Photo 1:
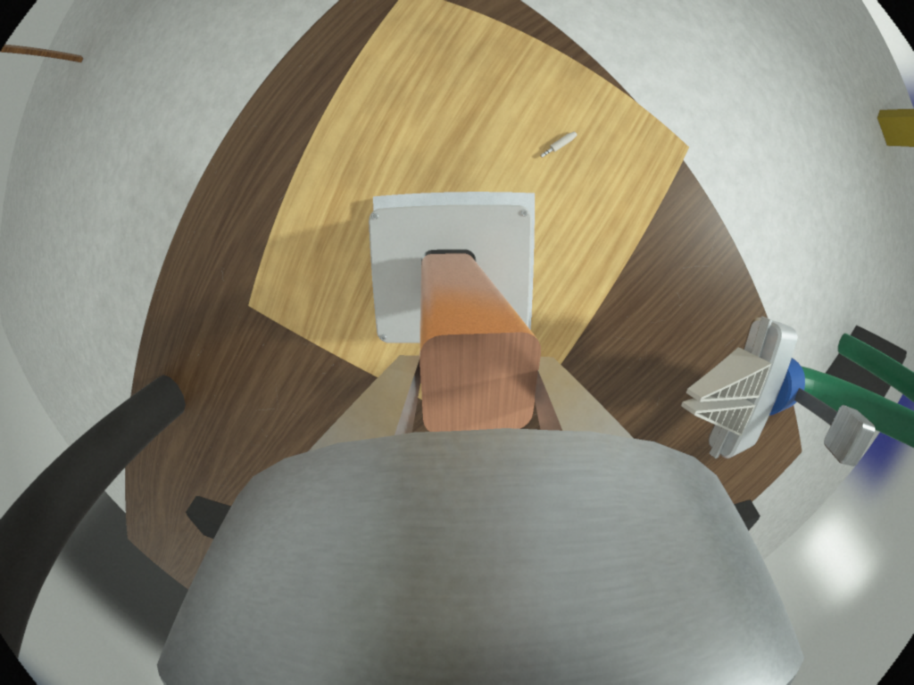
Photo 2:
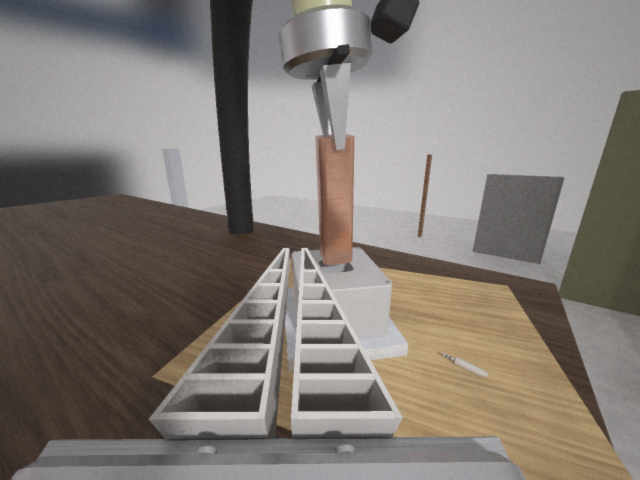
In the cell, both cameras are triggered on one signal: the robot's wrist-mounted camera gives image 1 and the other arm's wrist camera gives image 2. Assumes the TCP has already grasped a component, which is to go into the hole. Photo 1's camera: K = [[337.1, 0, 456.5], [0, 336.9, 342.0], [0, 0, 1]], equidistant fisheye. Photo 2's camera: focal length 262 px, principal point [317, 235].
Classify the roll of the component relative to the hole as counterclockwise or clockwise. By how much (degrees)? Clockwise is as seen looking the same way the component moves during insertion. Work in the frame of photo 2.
clockwise, 1 degree
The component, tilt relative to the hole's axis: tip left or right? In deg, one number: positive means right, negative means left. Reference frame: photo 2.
2
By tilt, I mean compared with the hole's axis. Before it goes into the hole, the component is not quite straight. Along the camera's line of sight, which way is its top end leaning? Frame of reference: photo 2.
Toward the camera
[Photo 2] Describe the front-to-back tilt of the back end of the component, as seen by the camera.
Leaning toward the camera
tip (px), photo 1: [447, 279]
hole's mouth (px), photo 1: [448, 276]
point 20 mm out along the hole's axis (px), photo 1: [447, 281]
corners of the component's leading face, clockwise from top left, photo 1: [421, 254], [474, 253], [473, 303], [422, 304]
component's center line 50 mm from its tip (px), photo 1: [454, 300]
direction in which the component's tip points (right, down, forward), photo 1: [-0.10, -0.41, 0.91]
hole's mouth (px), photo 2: [335, 265]
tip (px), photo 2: [335, 256]
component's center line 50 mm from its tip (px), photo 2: [335, 218]
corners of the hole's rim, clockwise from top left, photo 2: [317, 260], [346, 258], [355, 271], [323, 273]
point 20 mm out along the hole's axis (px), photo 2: [335, 250]
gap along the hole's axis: 11.9 mm
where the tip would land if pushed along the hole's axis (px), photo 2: [335, 265]
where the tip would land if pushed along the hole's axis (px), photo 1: [448, 276]
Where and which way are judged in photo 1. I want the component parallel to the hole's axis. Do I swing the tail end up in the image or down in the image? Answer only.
up
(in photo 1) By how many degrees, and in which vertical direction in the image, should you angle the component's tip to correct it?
3° down
